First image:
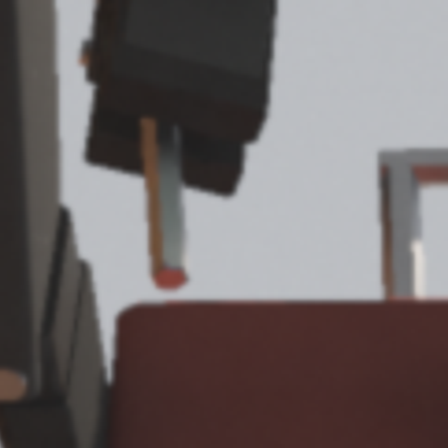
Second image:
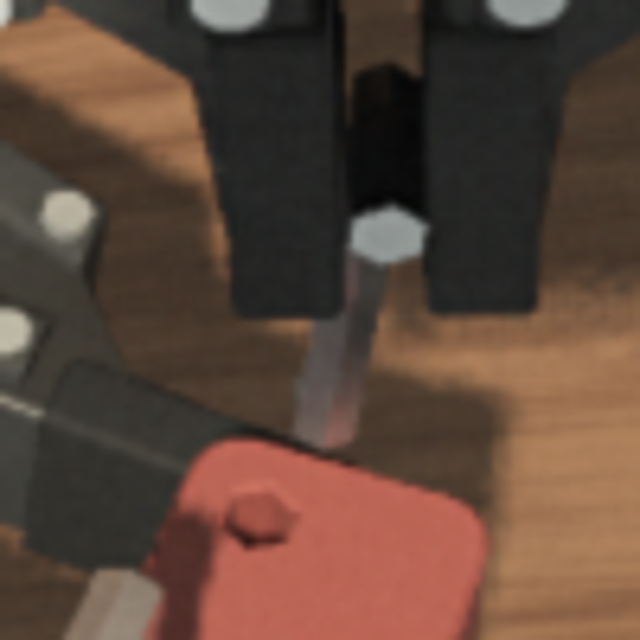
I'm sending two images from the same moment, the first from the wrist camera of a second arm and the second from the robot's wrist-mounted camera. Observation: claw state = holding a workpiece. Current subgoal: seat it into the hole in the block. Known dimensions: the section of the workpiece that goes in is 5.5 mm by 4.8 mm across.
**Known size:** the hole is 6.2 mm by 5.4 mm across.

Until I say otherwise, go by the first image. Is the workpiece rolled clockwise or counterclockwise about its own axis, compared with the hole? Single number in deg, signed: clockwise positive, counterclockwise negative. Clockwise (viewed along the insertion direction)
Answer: -18

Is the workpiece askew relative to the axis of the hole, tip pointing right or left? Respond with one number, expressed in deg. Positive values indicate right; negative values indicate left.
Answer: 5

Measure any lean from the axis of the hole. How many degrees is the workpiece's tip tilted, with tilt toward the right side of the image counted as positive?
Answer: 5°

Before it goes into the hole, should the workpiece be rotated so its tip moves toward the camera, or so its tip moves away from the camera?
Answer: It should be rotated so its tip moves away from the camera.

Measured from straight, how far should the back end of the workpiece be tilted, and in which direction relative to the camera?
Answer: 5°, toward the camera

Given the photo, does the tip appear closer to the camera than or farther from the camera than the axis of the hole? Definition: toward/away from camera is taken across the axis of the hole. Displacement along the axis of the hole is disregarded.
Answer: Farther
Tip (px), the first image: (170, 280)
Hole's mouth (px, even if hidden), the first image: (177, 332)
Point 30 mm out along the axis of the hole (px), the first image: (186, 157)
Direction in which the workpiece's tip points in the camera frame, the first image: [0.10, 0.82, -0.57]
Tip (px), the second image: (322, 427)
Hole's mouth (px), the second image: (258, 515)
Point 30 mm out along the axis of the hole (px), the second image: (261, 286)
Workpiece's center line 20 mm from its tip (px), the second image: (357, 254)
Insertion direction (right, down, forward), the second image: [-0.02, 0.64, 0.77]
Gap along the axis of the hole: 12.1 mm
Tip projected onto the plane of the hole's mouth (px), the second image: (318, 513)
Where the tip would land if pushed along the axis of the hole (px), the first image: (166, 353)
